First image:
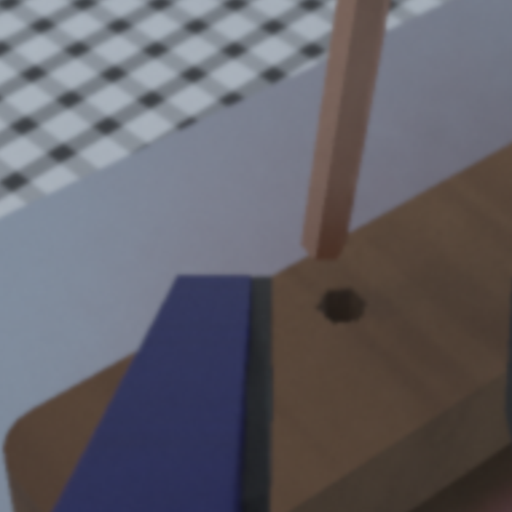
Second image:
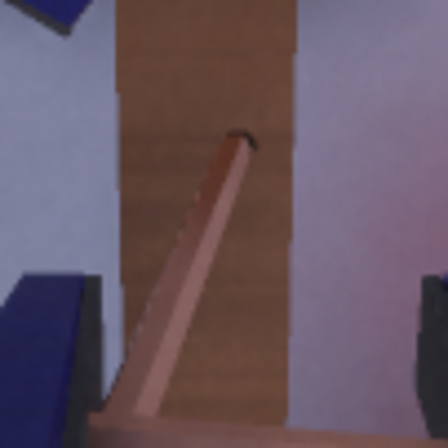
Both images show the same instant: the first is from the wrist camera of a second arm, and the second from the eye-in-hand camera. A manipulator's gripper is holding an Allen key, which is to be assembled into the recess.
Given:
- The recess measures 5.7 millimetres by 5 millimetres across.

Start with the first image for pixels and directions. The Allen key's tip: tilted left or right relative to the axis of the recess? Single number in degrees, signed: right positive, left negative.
-4.4
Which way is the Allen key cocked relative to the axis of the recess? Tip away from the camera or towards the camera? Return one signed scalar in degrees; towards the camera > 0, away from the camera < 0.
-8.2
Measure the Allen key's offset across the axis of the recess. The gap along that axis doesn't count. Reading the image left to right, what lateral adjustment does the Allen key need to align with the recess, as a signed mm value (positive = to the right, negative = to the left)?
+2 mm
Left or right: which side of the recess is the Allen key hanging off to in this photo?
left
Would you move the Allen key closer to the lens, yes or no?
No
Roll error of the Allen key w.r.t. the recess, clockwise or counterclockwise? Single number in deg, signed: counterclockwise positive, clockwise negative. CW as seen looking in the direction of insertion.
-0.4
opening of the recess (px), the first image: [342, 304]
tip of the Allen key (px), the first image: [323, 245]
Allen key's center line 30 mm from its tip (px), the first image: [355, 49]
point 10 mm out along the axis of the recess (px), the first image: [345, 241]
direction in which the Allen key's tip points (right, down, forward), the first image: [-0.08, 0.65, 0.76]
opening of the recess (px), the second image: [238, 146]
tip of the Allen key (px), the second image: [234, 149]
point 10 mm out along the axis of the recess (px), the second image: [241, 169]
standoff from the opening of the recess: 13 mm
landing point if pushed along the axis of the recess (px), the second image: [231, 121]
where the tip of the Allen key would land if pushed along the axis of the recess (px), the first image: [320, 326]
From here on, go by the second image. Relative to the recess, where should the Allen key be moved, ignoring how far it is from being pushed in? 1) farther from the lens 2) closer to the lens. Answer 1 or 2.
1
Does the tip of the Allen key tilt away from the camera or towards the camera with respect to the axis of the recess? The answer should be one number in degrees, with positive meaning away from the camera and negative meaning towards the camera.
3.2
